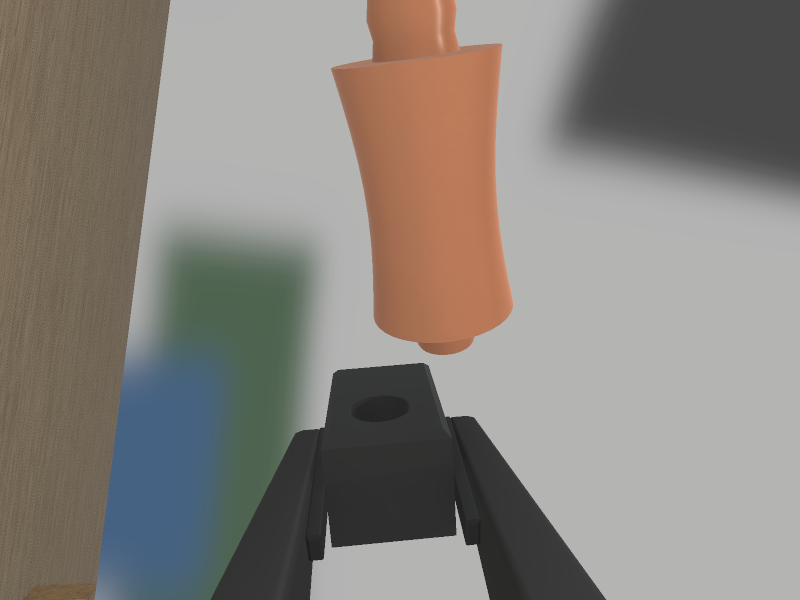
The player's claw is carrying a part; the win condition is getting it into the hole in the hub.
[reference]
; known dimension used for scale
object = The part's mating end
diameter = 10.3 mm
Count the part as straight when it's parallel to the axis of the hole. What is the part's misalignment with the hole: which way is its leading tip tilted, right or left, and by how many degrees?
Right, 4 degrees
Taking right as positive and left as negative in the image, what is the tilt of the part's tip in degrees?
4°
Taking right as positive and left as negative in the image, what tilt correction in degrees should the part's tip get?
-4°
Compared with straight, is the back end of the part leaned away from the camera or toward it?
Toward the camera
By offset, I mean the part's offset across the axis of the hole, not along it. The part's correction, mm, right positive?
-13 mm
